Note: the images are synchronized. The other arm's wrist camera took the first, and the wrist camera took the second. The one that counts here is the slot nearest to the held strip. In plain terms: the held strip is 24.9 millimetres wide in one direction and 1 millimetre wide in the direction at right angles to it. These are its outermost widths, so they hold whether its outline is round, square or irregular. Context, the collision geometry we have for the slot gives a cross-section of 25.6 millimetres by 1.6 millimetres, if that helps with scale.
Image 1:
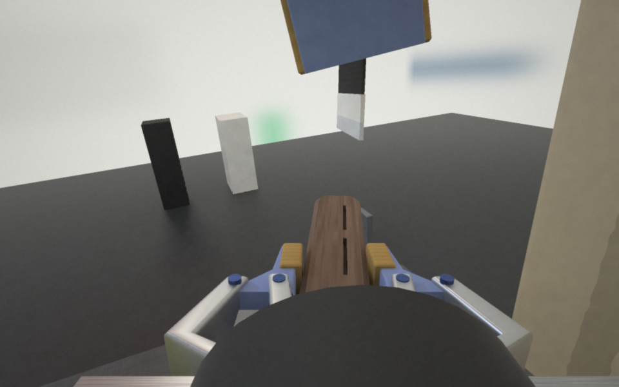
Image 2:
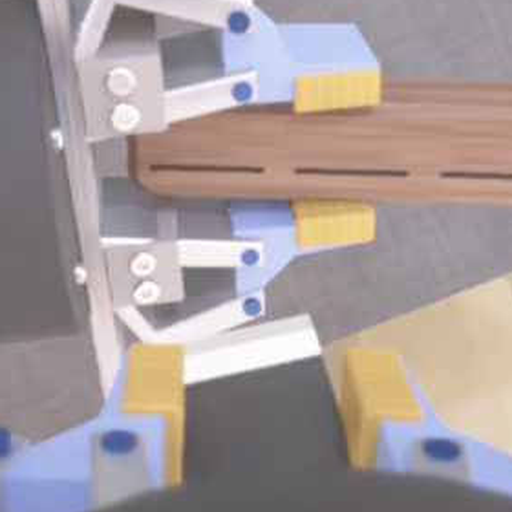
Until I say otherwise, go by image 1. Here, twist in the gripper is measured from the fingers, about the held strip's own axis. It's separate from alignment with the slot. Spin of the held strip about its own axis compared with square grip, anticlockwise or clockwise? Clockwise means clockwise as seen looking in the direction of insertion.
Anticlockwise
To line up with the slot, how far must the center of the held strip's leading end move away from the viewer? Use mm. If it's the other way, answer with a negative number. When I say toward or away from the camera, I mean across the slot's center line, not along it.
-5.6
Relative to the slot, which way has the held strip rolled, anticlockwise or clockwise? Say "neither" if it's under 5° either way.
Anticlockwise
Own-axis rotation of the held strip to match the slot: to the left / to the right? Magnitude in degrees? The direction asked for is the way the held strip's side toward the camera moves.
13° left
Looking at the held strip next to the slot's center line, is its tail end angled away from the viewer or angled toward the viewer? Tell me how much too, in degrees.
7° away
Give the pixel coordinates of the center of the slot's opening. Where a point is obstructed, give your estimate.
[346, 314]
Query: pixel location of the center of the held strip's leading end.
[348, 133]
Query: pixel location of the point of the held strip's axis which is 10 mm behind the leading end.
[349, 93]
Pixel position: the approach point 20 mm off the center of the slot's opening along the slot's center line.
[348, 263]
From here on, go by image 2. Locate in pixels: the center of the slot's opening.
[205, 169]
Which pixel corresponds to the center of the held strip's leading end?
[237, 331]
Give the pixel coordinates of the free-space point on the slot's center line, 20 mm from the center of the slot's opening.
[205, 218]
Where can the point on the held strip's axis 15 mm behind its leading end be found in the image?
[250, 393]
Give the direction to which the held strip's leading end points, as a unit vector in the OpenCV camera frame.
[-0.11, -0.53, 0.84]
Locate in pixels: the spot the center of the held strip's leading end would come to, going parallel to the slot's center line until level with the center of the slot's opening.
[231, 164]
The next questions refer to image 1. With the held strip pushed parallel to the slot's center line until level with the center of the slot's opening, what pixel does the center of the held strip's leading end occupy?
[341, 301]
